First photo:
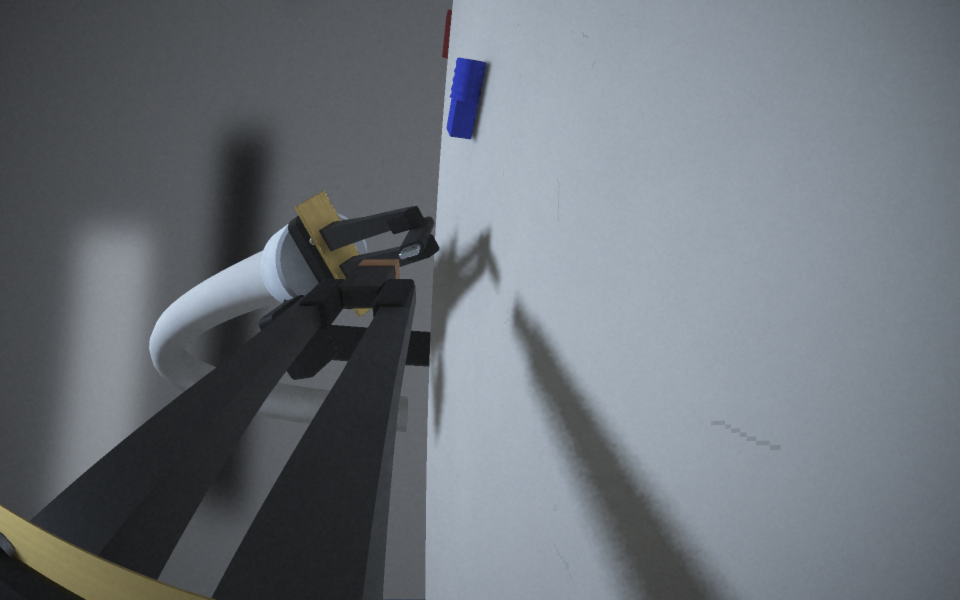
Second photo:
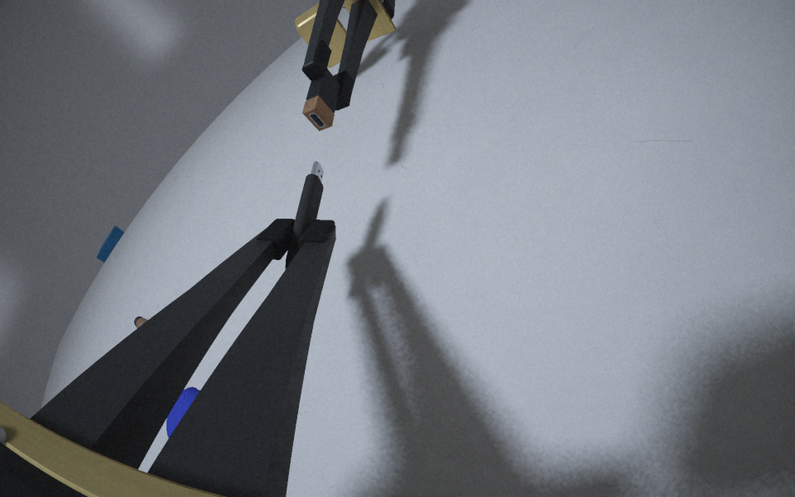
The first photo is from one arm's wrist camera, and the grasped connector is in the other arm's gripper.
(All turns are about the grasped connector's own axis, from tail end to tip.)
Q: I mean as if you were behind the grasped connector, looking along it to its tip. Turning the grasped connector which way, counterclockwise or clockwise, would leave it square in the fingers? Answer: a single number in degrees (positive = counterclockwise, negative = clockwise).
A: -7

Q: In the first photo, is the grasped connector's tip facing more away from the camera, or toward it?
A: Toward
